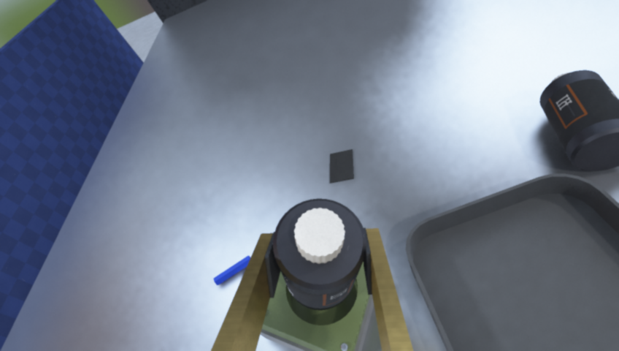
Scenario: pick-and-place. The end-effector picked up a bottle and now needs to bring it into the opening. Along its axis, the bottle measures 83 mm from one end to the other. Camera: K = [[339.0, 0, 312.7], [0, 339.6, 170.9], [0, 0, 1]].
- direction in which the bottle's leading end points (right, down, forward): [0.02, 0.49, 0.87]
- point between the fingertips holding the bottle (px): (320, 248)
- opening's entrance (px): (321, 286)
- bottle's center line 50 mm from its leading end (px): (319, 252)
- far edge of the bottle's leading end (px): (313, 244)
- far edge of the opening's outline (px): (314, 253)
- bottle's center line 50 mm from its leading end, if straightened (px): (312, 241)
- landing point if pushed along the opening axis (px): (321, 281)
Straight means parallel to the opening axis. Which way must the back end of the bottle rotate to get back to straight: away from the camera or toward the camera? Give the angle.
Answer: Away from the camera, 7.7°
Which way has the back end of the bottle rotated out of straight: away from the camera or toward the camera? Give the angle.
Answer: Toward the camera, 7.7°
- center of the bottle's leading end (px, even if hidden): (319, 274)
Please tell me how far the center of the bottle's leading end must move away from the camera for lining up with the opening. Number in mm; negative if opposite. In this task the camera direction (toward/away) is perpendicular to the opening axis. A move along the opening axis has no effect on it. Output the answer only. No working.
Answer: -3.6
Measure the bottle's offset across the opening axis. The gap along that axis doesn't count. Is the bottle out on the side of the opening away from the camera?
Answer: Yes
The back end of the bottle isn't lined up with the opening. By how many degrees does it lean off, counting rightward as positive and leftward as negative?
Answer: +2.7°
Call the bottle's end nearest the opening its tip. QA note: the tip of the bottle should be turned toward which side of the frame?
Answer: Right
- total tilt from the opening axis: 8.2 degrees
